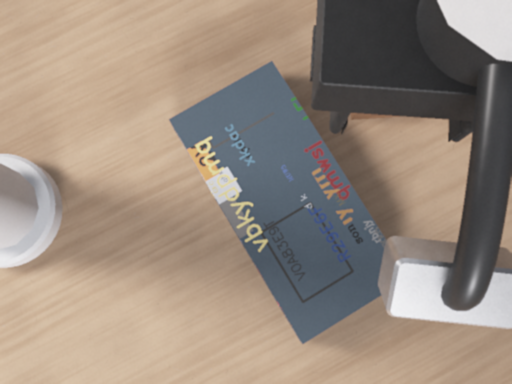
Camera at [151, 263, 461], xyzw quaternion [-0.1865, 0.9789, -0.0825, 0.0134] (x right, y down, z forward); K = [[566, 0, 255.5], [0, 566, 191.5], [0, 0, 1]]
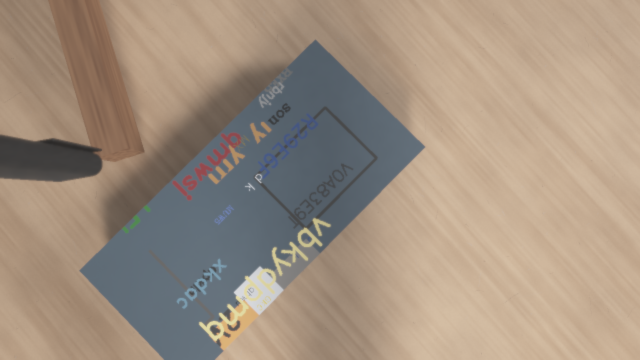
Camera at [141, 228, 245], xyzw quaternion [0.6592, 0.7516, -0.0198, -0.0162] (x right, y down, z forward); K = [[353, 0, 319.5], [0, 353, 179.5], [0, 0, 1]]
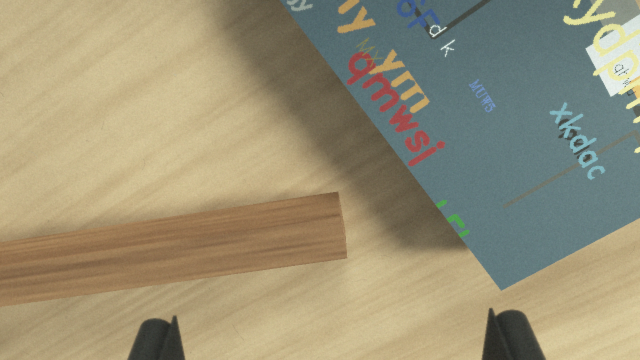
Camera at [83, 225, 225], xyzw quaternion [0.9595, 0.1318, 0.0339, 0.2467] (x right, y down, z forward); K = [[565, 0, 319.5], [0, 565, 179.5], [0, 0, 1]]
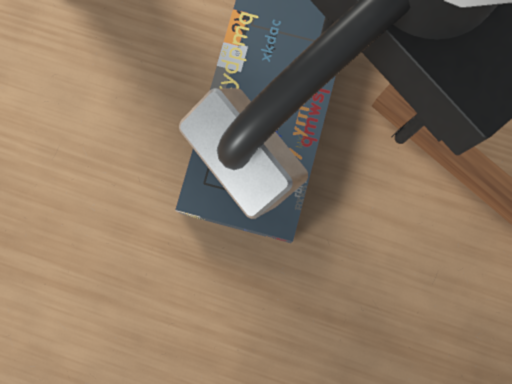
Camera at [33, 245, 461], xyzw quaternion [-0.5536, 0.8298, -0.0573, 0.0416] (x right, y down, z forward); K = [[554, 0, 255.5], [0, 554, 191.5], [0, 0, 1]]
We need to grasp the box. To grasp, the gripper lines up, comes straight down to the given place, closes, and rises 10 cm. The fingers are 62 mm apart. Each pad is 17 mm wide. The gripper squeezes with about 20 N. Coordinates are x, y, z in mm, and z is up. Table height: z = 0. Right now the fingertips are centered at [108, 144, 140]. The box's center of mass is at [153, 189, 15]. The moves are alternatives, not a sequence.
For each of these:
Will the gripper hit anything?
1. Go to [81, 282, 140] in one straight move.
No.
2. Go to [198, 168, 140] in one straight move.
No.
